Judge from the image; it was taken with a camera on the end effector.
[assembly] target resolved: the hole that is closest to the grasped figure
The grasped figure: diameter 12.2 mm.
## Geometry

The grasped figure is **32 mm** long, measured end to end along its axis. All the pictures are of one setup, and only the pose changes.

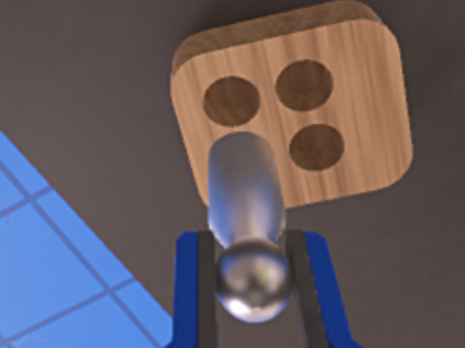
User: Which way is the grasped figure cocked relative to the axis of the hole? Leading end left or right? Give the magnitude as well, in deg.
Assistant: Right, 1 deg

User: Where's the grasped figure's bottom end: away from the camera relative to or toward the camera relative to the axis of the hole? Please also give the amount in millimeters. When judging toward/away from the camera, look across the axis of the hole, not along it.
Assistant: Toward, 1.9 mm

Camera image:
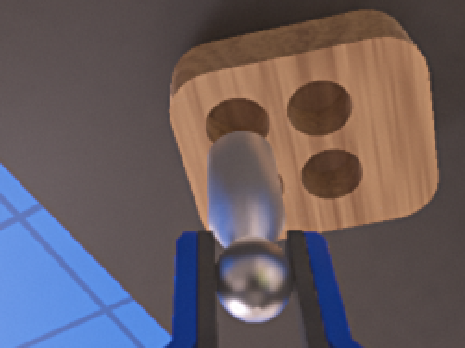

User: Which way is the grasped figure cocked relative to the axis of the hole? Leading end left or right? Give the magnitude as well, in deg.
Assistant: 0 deg

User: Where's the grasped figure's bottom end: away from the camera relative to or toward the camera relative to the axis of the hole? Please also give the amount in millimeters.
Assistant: 0.0 mm
